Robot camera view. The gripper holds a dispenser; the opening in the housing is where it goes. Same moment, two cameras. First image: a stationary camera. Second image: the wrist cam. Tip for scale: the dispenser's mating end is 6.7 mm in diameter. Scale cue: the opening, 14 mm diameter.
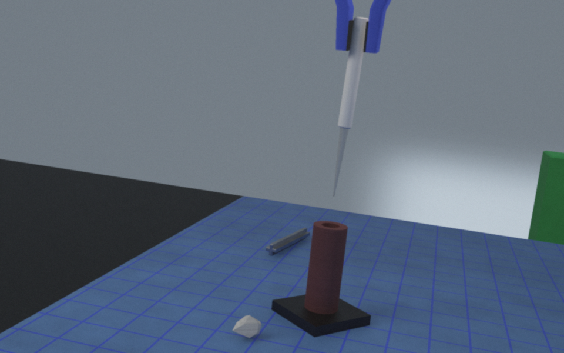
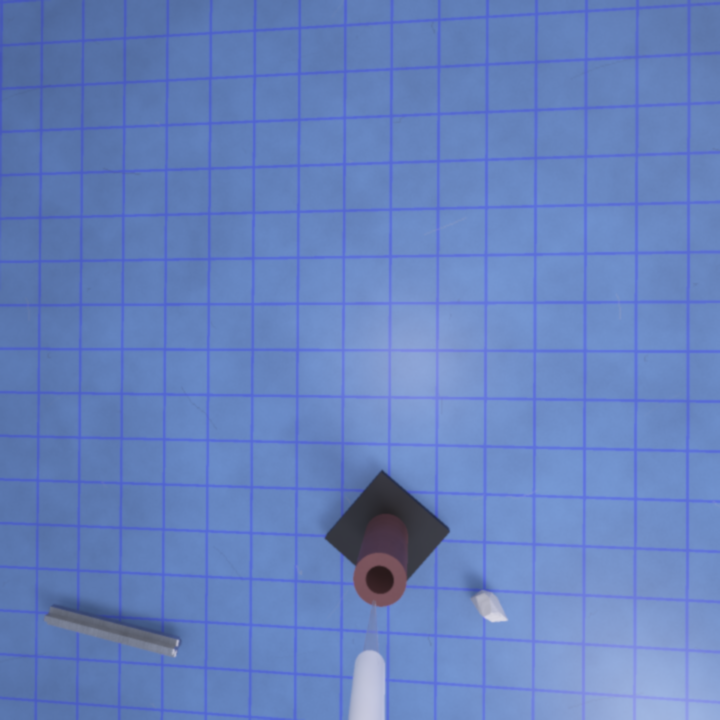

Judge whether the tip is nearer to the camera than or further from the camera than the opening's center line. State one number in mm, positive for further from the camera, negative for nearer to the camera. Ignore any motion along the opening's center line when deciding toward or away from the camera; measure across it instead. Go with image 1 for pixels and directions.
1

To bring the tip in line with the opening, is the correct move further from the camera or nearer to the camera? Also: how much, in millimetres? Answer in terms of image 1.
nearer, 1 mm

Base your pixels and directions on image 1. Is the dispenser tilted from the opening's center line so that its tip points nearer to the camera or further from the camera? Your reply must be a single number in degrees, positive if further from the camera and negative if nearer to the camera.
3

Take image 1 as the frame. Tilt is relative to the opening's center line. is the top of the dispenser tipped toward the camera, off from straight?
yes

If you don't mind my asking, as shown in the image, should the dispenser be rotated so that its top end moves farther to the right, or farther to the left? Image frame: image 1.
Its top end should move 2° farther to the left.

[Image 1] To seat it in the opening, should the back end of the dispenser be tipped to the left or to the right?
left

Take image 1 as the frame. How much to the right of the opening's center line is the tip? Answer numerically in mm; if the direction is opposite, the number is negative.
0
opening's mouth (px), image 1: [330, 225]
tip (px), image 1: [333, 196]
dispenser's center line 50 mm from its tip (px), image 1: [343, 131]
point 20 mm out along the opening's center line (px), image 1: [333, 199]
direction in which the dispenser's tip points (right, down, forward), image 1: [-0.13, 0.96, 0.23]
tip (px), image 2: [374, 601]
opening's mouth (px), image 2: [379, 579]
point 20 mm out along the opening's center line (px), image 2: [377, 598]
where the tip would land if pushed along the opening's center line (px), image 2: [377, 580]
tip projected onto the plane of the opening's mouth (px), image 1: [330, 224]

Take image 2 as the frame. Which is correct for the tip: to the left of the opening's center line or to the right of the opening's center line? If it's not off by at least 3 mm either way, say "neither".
neither

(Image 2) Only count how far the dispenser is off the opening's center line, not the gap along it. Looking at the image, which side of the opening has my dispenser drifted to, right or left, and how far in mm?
Left, 1 mm
